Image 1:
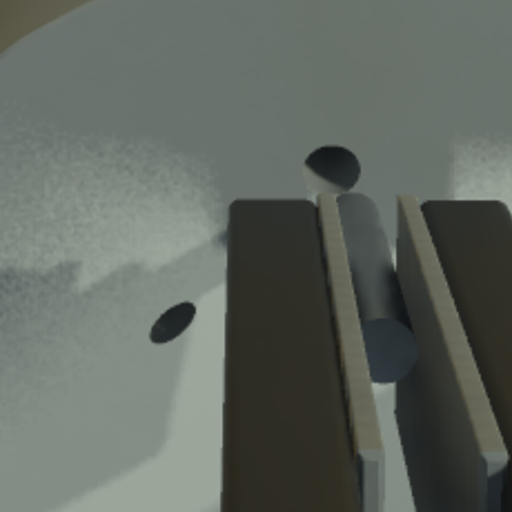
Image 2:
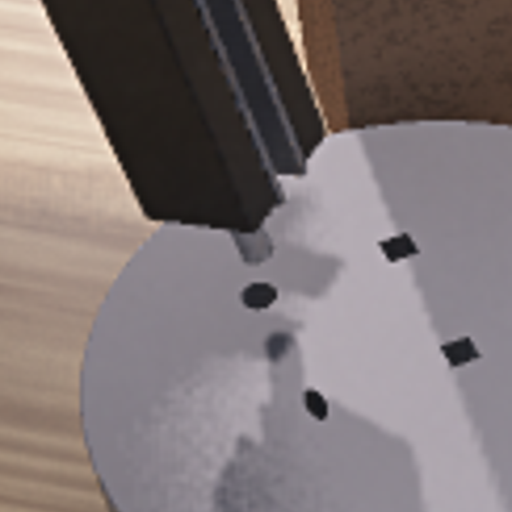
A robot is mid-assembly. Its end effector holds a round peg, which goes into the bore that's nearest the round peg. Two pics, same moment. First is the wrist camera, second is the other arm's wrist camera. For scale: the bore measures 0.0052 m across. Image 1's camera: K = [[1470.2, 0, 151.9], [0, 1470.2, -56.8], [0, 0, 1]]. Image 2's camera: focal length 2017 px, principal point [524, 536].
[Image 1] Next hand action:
Swing the round peg's tail end 13 degrees to the far side, pivoting on its leading end. Shift the round peg 1 mm left. Then guide it straight in.
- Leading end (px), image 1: [352, 218]
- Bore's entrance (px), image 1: [331, 170]
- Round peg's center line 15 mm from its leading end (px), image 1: [367, 283]
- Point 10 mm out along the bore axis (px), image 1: [338, 231]
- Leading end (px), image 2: [257, 253]
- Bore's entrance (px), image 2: [259, 295]
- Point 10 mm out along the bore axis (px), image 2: [249, 246]
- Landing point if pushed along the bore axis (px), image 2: [265, 289]
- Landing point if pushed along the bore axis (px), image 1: [346, 173]
